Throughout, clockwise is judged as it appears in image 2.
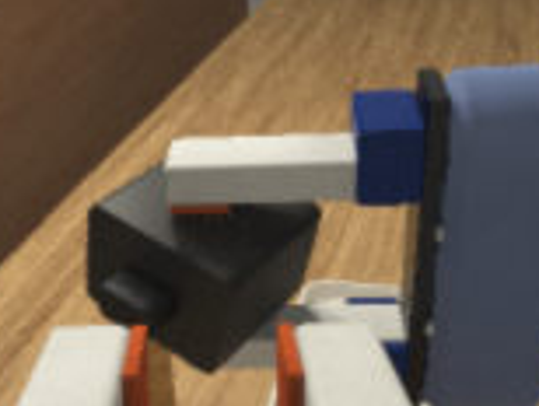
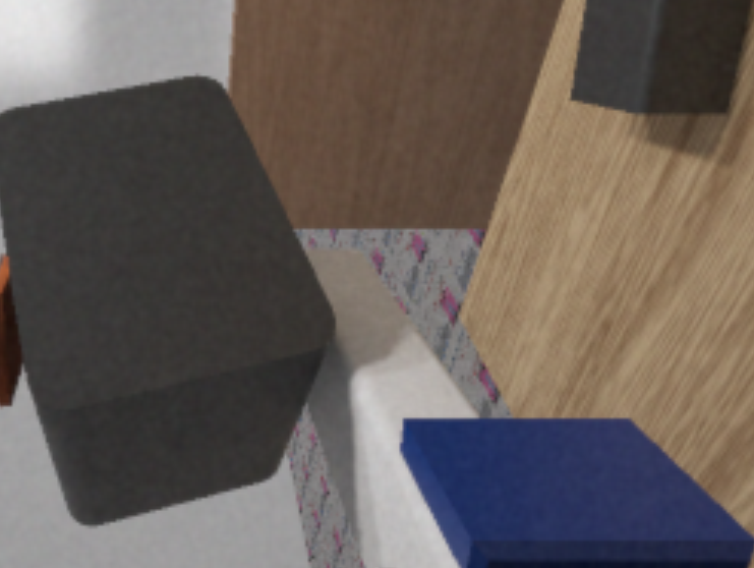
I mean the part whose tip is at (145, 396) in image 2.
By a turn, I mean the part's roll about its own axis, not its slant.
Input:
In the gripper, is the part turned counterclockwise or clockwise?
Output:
Counterclockwise
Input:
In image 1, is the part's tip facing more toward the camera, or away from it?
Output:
Toward
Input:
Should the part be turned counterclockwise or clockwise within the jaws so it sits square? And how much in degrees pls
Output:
Clockwise, 14 degrees
